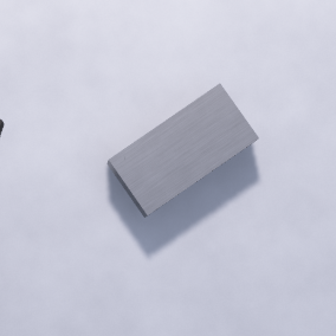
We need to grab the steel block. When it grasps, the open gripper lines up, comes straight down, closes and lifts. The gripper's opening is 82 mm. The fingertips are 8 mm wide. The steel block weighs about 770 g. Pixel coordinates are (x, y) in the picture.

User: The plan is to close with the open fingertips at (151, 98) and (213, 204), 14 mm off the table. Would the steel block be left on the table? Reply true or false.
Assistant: false
